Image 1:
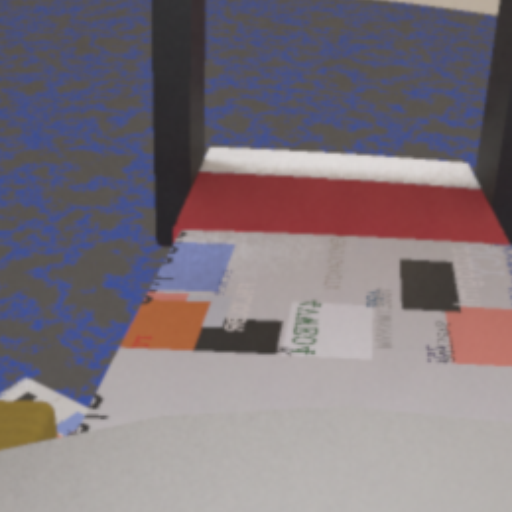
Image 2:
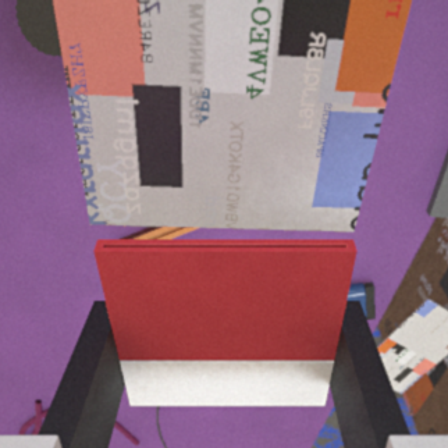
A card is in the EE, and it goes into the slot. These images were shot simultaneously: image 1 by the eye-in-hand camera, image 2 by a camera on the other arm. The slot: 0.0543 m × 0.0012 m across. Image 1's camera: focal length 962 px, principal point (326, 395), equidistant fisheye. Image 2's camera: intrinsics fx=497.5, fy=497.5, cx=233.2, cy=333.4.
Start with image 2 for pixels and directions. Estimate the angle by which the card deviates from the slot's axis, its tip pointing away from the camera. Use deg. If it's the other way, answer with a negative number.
-1
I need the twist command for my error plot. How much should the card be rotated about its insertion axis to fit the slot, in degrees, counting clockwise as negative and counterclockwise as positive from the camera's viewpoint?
-2°
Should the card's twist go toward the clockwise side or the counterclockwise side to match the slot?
clockwise
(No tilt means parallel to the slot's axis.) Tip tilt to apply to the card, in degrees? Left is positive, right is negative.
-3°
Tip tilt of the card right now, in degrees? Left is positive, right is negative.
+3°
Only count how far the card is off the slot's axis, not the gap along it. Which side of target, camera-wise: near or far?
Near.
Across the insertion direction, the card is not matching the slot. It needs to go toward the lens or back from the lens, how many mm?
Back from the lens, 4.9 mm.
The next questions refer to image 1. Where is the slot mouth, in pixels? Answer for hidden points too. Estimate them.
(343, 250)
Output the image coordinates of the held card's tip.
(347, 238)
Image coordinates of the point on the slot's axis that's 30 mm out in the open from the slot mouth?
(347, 323)
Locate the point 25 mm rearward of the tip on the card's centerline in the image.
(341, 303)
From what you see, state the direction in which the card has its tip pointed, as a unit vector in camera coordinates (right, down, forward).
[0.05, -0.50, 0.86]
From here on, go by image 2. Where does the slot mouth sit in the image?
(225, 245)
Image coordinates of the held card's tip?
(224, 227)
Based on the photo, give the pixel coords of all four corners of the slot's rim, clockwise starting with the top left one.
(109, 244), (342, 244), (342, 247), (108, 247)
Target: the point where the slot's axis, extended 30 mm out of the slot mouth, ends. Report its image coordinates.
(223, 106)
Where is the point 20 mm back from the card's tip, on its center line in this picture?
(228, 129)
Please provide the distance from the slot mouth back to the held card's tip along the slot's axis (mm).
7.8
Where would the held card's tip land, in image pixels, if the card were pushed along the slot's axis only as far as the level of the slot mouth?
(224, 258)
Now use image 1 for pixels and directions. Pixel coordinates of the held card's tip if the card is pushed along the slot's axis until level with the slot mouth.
(346, 222)
